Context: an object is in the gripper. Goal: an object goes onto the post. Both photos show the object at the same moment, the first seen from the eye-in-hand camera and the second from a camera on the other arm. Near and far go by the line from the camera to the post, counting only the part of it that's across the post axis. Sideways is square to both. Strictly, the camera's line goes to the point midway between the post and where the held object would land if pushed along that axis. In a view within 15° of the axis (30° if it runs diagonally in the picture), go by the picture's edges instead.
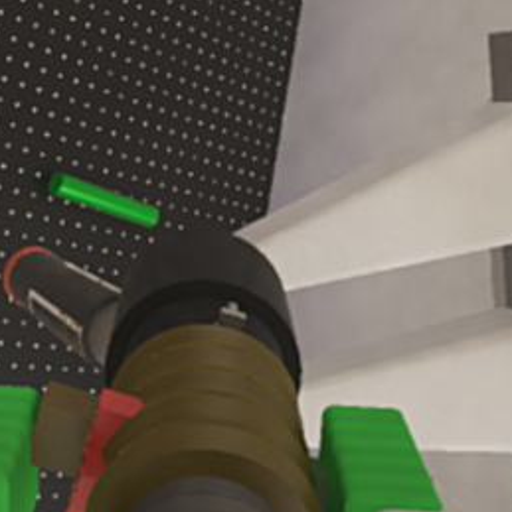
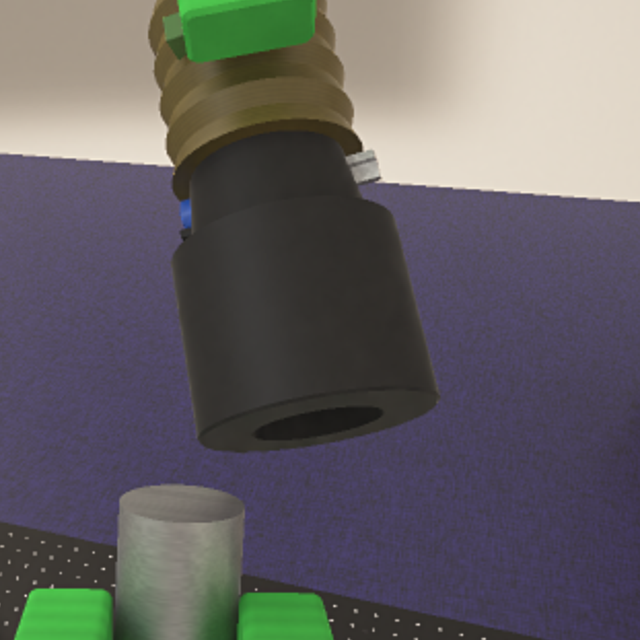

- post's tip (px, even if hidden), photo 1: (192, 383)
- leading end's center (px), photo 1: (202, 308)
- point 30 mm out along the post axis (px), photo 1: (290, 448)
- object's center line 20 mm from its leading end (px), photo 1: (202, 376)
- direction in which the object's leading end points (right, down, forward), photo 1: [0.03, -0.15, 0.99]
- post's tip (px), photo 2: (182, 502)
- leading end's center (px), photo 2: (317, 424)
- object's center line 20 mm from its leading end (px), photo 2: (281, 242)
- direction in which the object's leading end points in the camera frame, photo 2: [0.14, 0.92, -0.35]
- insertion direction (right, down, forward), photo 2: [-0.05, 1.00, 0.07]
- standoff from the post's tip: 0.83 cm
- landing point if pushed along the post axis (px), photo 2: (313, 506)
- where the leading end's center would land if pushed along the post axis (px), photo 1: (180, 298)
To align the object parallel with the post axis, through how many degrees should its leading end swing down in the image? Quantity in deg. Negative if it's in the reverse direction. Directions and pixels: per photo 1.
23
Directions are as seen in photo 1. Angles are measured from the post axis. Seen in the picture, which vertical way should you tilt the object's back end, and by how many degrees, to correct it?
Up, 23°
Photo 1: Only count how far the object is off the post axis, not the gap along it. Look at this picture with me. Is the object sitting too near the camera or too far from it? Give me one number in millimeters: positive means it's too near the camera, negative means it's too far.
+8.3 mm
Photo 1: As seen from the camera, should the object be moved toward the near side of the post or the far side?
far
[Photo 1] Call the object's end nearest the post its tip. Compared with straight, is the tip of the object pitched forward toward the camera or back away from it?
The tip is pitched back away from the camera.
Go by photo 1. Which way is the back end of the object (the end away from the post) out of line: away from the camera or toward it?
Toward it
